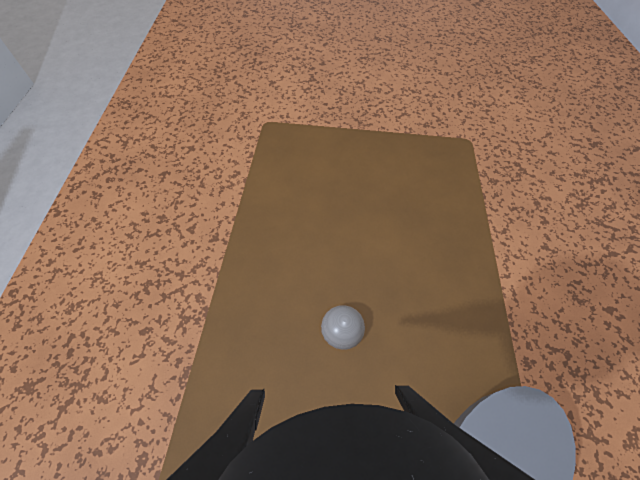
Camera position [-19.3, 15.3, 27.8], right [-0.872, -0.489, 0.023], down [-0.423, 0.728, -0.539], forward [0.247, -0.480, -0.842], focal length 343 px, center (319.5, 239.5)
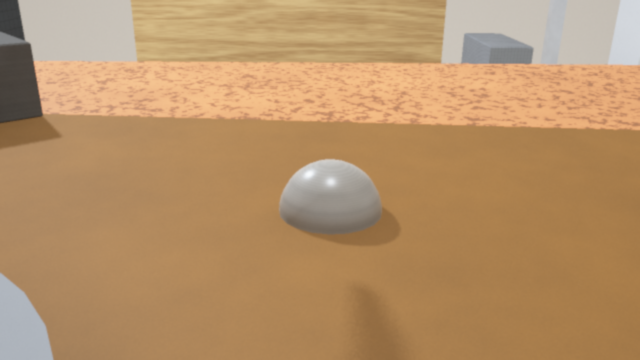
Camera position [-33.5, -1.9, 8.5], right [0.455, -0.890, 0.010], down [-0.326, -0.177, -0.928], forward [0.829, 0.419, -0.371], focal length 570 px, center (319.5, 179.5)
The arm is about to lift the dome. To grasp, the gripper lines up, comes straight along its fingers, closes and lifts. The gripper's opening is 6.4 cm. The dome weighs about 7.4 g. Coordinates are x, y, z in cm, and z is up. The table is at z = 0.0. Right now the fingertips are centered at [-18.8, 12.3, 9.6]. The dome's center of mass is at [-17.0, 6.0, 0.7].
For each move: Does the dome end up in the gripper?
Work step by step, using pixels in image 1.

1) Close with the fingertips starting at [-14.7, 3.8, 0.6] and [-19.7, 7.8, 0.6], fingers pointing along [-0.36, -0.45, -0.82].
Open fingertips: [330, 290] and [363, 361]
Their height above the table: 0.6 cm
Way in: clear.
The fingers overlap it by 1.5 cm from their tips.
Width at the pads: 3.4 cm
Once gripped, the pads press on it about 15° from head-on.
Weight: about 7.4 g
Center of mass: [343, 324]
The pads can hold that.
Answer: Yes
